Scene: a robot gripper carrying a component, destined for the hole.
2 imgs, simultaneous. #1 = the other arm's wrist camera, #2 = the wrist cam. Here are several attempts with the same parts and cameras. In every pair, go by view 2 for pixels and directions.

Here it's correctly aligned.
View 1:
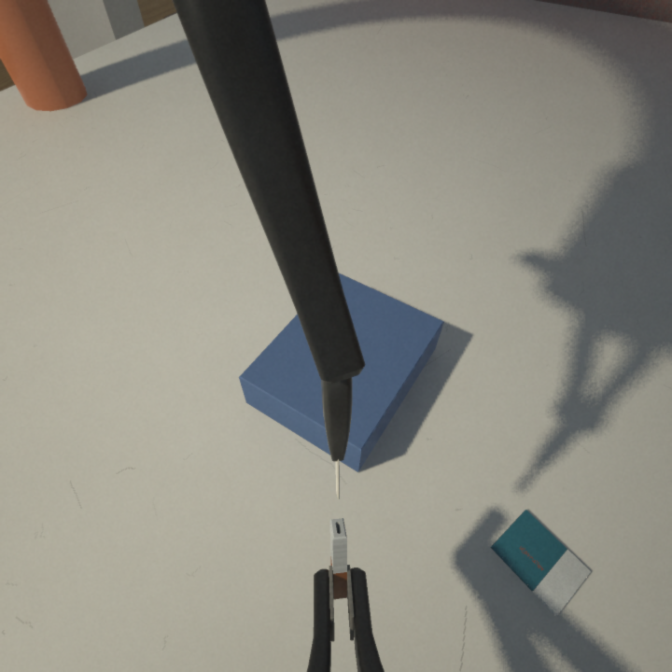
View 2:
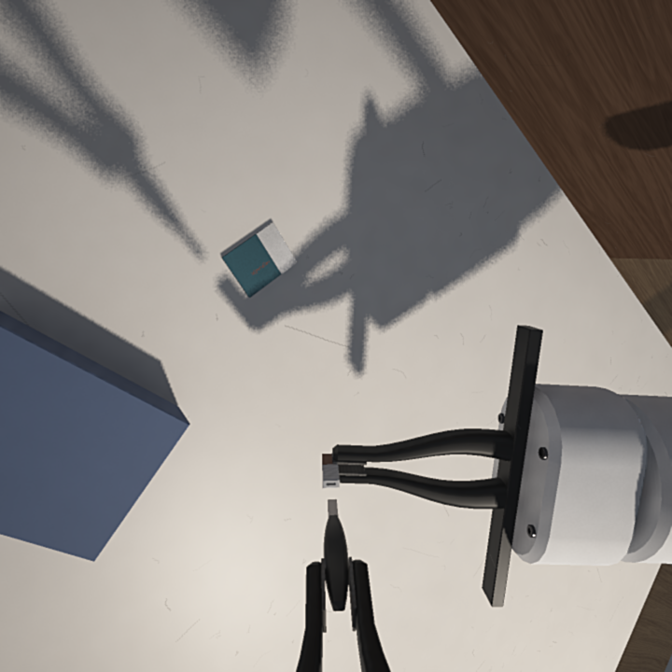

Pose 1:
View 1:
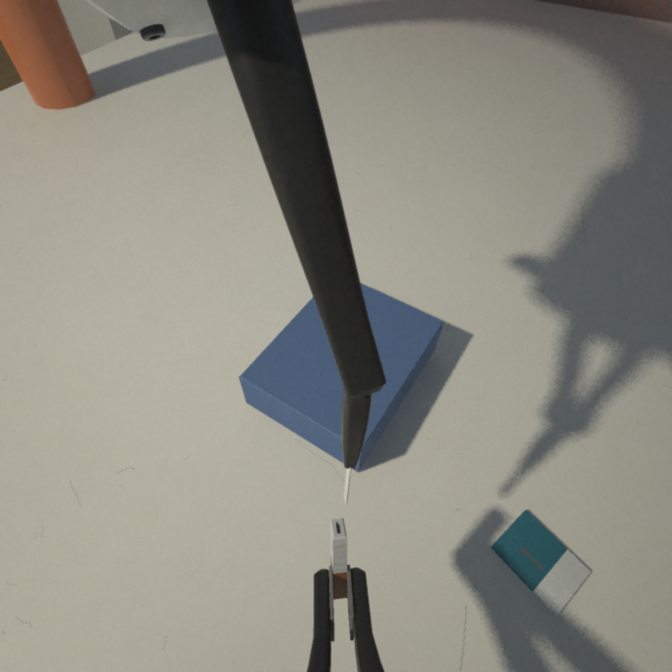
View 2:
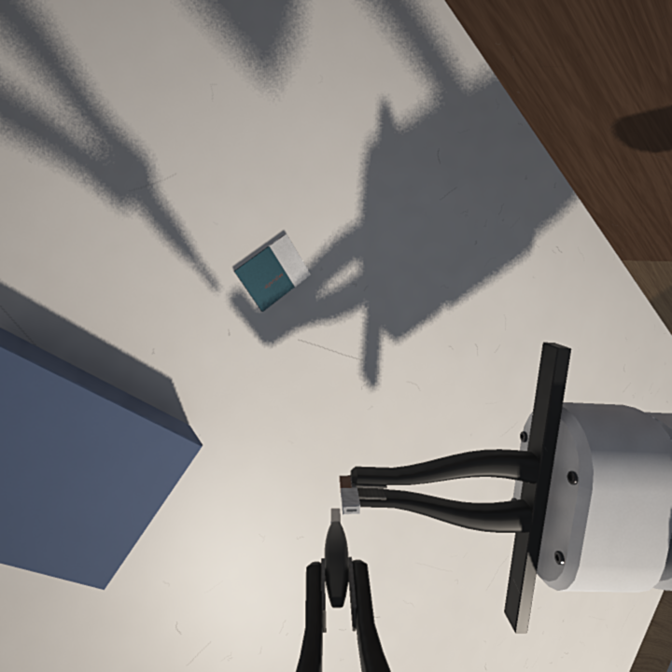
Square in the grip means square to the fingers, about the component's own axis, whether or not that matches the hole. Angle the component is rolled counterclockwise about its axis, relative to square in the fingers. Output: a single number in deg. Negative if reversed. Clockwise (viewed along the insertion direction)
0
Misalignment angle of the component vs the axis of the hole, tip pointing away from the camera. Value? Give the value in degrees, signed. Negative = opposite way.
6
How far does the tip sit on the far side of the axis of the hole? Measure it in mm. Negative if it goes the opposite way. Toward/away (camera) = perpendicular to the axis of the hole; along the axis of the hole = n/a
-3.3
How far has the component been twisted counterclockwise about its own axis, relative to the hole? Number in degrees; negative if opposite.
0
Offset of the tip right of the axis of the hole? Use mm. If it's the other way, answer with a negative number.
-5.9
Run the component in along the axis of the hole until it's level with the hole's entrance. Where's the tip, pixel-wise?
(335, 504)
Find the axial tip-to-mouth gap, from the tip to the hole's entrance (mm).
3.2 mm

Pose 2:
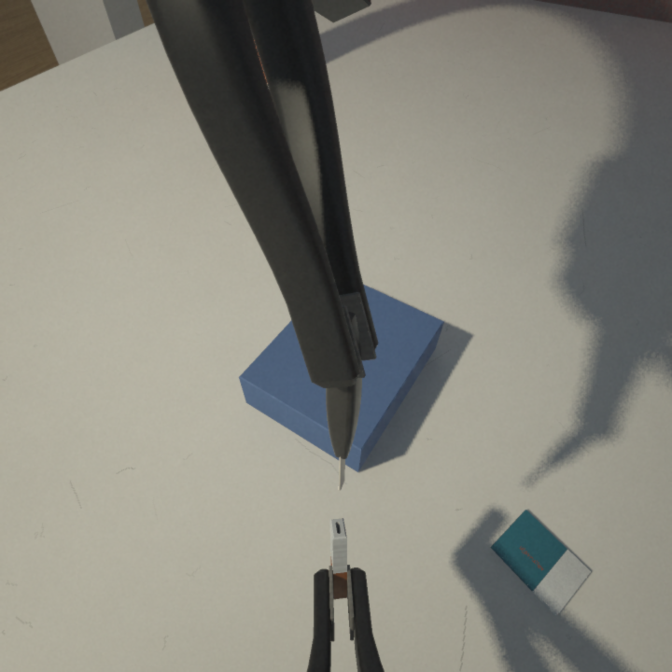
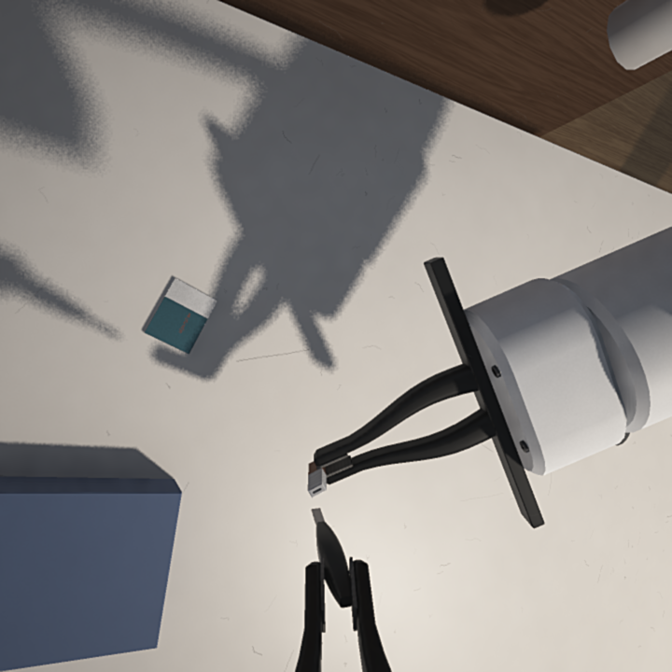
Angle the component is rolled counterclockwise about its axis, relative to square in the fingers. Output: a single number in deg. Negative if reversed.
0
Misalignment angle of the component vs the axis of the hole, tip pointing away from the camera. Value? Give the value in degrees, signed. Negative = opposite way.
5
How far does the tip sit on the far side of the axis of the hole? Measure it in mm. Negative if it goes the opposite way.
-0.9
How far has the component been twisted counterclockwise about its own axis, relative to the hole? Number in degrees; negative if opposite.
-27
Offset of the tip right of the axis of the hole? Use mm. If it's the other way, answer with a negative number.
-0.5
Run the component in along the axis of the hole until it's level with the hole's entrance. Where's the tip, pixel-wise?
(315, 488)
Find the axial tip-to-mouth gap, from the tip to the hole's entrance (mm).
14.5 mm

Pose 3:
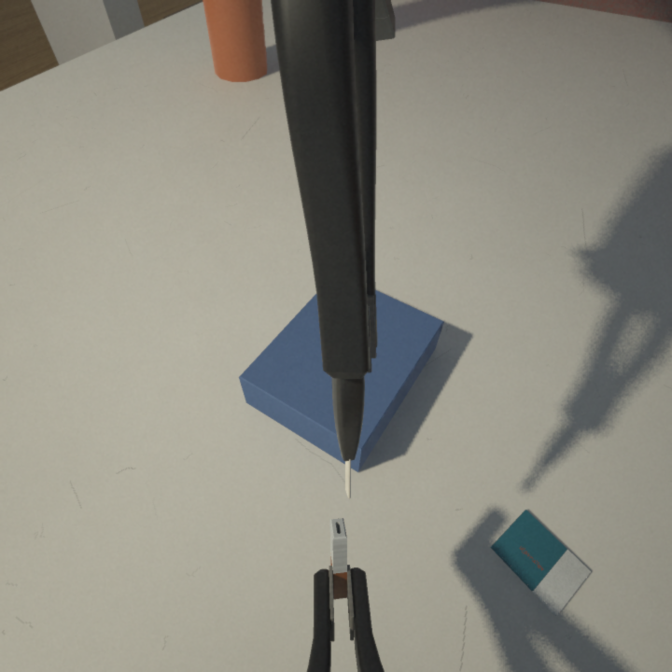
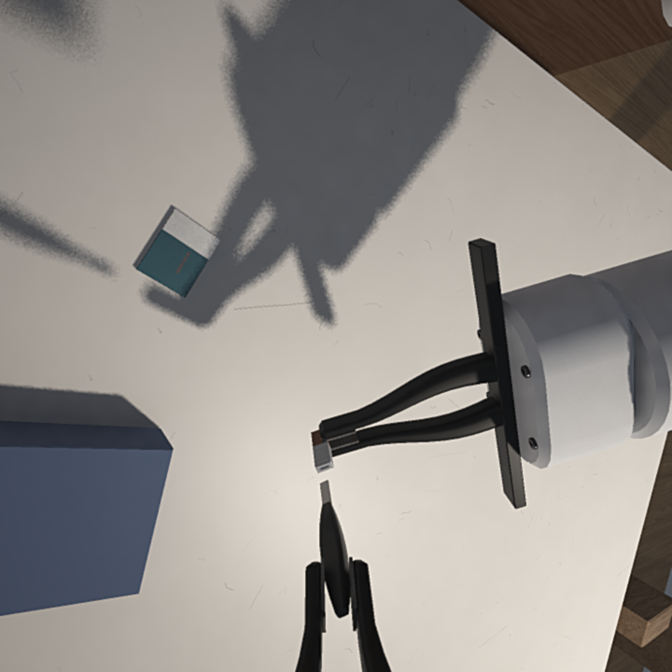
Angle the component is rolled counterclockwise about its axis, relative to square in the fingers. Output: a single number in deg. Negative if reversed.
25
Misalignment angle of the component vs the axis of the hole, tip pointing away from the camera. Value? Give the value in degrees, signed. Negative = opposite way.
0
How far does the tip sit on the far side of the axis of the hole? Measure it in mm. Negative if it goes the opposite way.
-2.6
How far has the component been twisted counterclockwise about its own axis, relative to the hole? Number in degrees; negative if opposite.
6
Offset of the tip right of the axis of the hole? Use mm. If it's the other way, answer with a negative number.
-0.9
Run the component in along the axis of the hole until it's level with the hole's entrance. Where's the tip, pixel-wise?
(321, 462)
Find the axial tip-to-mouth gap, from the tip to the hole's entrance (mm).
11.2 mm

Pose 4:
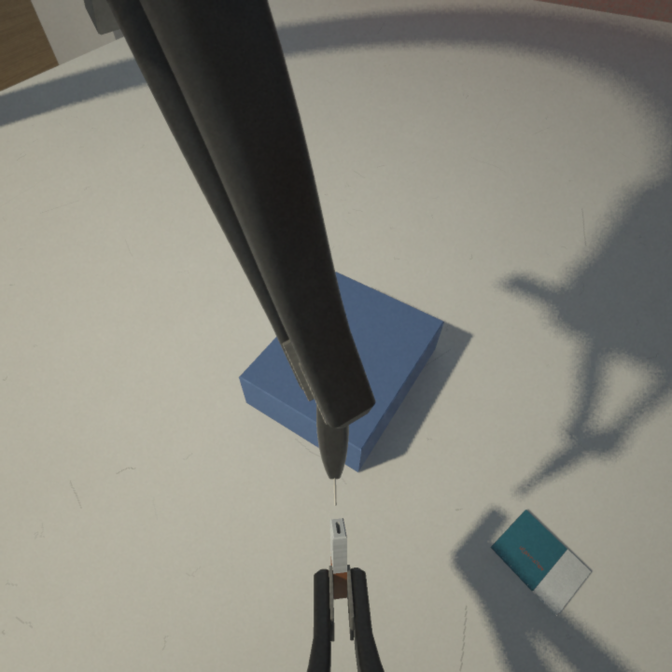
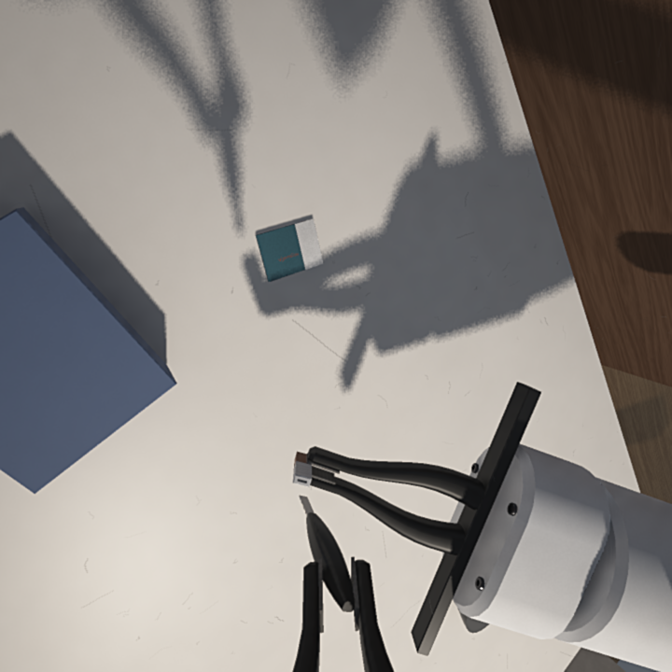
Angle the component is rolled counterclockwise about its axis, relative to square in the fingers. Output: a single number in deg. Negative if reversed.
-25
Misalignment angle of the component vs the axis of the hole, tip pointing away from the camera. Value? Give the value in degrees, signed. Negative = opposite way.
-6
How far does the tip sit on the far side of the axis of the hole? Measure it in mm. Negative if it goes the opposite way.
0.9
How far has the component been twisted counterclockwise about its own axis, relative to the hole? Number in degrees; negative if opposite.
-6
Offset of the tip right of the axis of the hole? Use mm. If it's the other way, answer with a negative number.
0.6
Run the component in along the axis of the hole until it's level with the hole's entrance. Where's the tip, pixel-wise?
(303, 483)
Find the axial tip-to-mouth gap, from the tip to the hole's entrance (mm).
10.7 mm
